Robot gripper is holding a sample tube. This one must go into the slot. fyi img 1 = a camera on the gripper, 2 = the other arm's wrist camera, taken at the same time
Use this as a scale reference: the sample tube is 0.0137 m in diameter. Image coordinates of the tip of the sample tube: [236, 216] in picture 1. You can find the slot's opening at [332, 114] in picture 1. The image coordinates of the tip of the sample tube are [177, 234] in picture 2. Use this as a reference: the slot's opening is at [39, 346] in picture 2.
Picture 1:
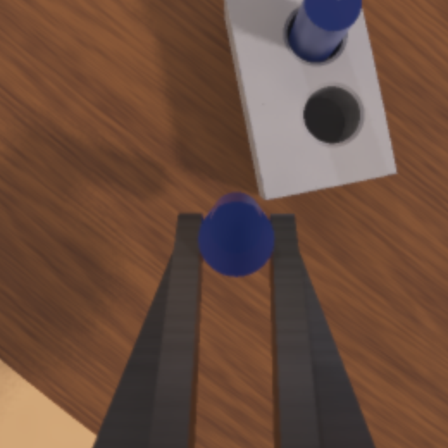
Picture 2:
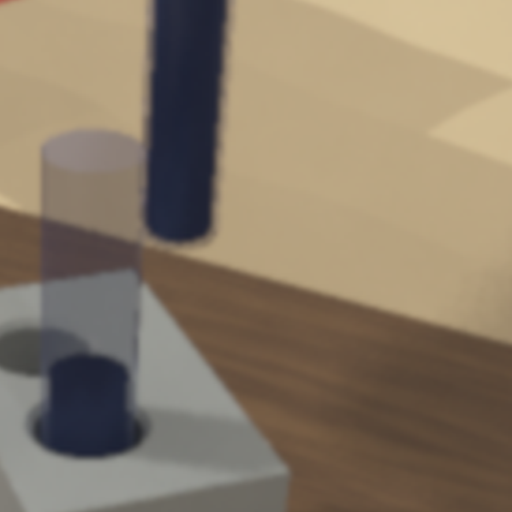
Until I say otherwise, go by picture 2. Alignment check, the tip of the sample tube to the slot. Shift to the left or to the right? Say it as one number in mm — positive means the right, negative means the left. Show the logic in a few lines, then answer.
Leading end at [177, 234], slot at [39, 346]
Gap along the axis ≈ 3.7 mm
Pushed straight in, it lands at [176, 253]
Its miss has a component of 133.5 px to the right
Scale that way ≈ 6.09 px/mm
Offset = 133.5 / 6.09 = 21.9 mm
So: -21.9
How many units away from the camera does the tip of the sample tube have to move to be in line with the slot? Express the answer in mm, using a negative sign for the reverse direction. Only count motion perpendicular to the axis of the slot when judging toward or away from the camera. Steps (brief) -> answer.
Leading end at [177, 234], slot at [39, 346]
Gap along the axis ≈ 3.7 mm
Pushed straight in, it lands at [176, 253]
Its miss has a component of 95.9 px further from the camera
Scale that way ≈ 2.96 px/mm
Offset = 95.9 / 2.96 = 32.4 mm
So: -32.4
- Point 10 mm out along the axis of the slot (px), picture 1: [336, 111]
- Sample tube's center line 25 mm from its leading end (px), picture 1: [236, 222]
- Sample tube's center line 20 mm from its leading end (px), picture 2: [183, 121]
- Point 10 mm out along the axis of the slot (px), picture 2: [39, 289]
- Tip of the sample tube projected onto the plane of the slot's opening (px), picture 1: [236, 216]
